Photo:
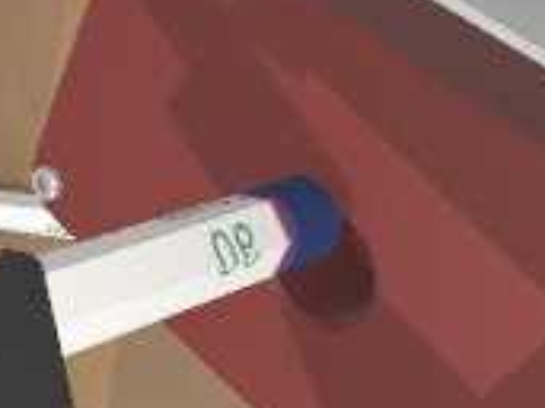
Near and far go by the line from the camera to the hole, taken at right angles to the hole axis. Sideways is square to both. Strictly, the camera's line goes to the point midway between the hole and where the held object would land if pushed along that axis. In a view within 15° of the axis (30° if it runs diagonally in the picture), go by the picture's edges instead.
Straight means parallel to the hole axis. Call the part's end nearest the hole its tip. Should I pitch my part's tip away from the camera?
Yes.

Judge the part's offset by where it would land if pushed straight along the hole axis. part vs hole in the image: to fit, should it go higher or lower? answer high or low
low

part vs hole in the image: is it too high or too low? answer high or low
high

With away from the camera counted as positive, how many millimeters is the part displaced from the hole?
-4.3 mm
